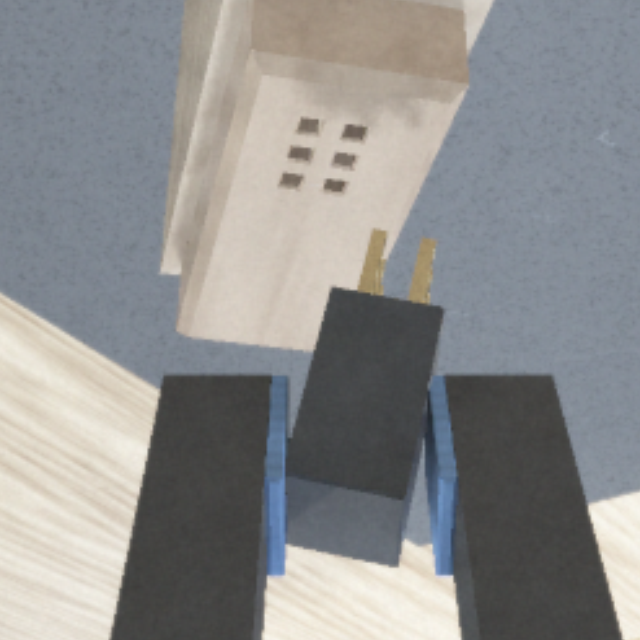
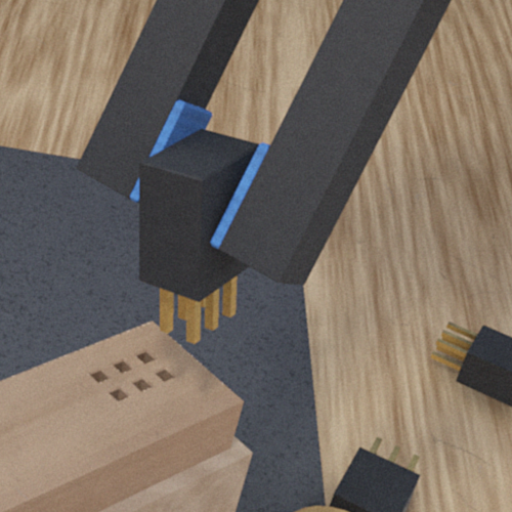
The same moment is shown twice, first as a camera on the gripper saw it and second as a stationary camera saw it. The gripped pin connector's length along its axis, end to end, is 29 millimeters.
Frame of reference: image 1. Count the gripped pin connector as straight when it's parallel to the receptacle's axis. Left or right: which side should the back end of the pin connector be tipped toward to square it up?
Right
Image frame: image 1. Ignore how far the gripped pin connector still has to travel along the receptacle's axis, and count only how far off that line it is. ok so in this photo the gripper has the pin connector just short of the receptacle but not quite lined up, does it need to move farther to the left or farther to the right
farther to the left
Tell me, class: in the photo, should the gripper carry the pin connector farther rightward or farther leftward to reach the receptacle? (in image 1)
It should carry it farther leftward.
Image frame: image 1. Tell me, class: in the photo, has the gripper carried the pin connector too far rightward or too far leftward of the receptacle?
It has carried it too far rightward.
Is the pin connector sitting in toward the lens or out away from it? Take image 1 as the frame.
in
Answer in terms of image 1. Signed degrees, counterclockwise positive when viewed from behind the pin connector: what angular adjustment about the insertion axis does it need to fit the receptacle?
-13
